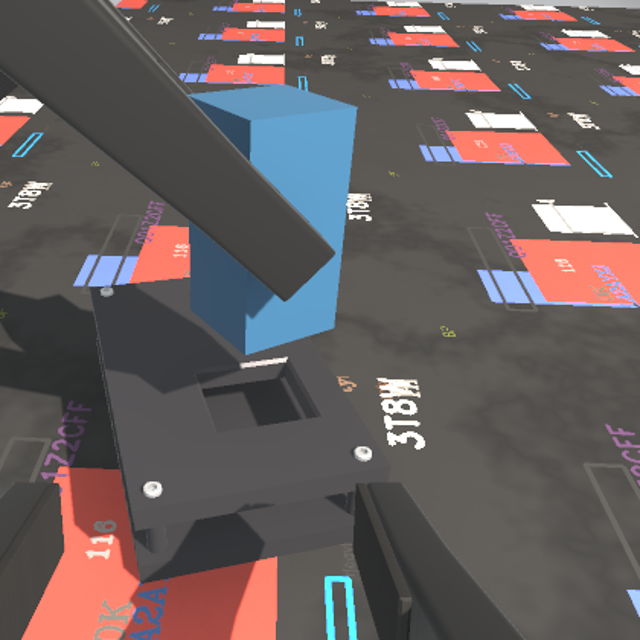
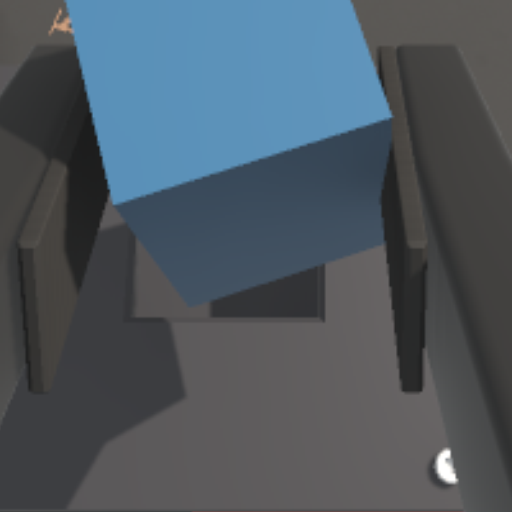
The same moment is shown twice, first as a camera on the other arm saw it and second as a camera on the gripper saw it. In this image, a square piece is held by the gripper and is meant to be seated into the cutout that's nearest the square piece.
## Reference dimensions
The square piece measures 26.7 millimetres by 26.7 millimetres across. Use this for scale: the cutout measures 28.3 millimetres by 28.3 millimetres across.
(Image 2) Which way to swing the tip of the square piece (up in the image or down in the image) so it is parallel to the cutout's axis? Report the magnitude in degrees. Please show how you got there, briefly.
Tip at (259, 179)
50 mm back along its center line: (219, 43)
If it were straight, that would be at (242, 50)
The difference has a component of 7.3 px up in the image
At about 9.58 px/mm, that's 7.3 / 9.58 = 0.8 mm
Its tail end leans asin(0.8 / 50) = 1° that way, so its tip points down in the image
=> up, 1°
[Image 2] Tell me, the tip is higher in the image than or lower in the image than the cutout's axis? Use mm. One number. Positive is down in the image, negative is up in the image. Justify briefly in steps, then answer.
Tip at (259, 179), cutout at (227, 220)
Gap along the axis ≈ 28.0 mm
Pushed straight in, it lands at (266, 224)
Its miss has a component of 3.7 px down in the image
Scale that way ≈ 6.5 px/mm
Offset = 3.7 / 6.5 = 0.6 mm
=> 0.6
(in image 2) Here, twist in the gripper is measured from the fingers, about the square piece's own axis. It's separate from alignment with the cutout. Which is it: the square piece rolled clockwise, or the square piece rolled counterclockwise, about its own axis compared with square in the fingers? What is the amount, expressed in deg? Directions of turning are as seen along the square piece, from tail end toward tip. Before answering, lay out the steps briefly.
Across its tip, its midline runs from (164, 209) to (353, 149)
Square in the fingers, that would run from (161, 180) to (358, 177)
So it's rolled about 17° counterclockwise
=> counterclockwise, 17°
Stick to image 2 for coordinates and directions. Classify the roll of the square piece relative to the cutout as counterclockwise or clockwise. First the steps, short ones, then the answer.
Across its tip, its midline runs from (164, 209) to (353, 149)
Matched to the cutout, that would run from (161, 180) to (358, 177)
So it's rolled about 17° counterclockwise
=> counterclockwise
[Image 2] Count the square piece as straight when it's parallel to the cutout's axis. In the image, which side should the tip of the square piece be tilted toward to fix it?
Left
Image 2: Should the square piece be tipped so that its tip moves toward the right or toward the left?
Its tip should move toward the left.
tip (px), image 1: (261, 319)
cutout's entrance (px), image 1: (254, 392)
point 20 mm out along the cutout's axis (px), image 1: (256, 333)
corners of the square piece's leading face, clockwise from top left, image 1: (190, 310), (274, 288), (333, 328), (245, 355)
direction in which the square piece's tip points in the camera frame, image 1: [-0.02, 0.83, 0.56]
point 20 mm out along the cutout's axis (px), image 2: (218, 189)
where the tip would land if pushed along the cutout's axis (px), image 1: (257, 405)
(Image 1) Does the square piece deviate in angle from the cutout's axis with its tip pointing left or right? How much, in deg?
0°
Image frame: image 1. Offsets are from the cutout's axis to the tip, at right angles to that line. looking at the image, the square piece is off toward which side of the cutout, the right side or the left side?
the right side
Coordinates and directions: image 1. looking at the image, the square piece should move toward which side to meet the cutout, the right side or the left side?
the left side
